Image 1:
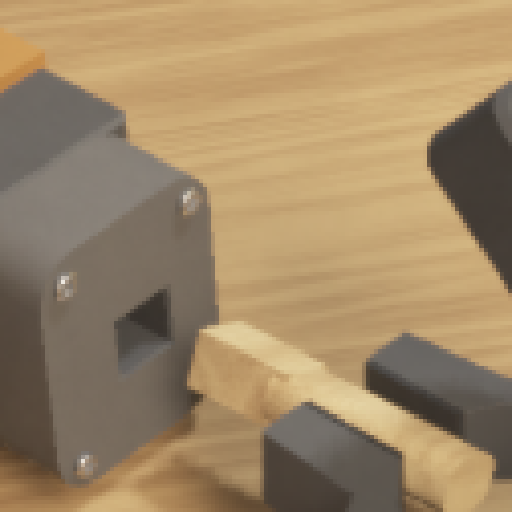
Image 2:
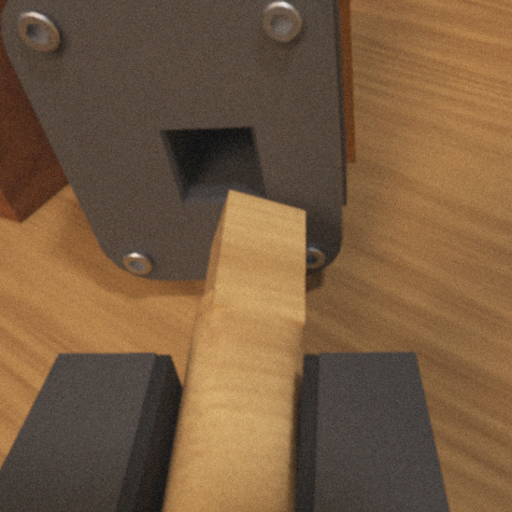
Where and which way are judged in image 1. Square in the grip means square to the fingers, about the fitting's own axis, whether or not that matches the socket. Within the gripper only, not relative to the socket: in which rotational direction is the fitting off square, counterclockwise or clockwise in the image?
Clockwise

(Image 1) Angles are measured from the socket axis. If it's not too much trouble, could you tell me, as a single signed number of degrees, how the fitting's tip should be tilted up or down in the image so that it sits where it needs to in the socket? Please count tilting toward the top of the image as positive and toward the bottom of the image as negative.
+2°

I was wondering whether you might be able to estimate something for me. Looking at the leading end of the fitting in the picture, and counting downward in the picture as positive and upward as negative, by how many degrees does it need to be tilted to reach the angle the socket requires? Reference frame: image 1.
-2°

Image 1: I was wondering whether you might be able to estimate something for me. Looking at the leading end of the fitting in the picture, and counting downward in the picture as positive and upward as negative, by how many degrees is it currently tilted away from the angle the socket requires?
+2°

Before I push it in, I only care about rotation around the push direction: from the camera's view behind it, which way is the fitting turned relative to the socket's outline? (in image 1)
Clockwise

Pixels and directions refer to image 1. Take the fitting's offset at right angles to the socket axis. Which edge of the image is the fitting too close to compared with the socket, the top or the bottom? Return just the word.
top

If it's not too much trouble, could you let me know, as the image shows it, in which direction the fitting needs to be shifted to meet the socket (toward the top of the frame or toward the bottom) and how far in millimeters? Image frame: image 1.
Toward the bottom of the frame, 2.8 mm

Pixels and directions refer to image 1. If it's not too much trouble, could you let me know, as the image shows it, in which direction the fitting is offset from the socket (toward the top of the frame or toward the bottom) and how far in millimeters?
Toward the top of the frame, 2.8 mm

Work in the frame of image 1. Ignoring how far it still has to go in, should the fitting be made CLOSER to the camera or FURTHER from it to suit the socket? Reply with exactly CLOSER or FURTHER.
CLOSER

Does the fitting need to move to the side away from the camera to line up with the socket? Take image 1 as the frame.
No

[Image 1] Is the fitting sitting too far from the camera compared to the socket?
Yes
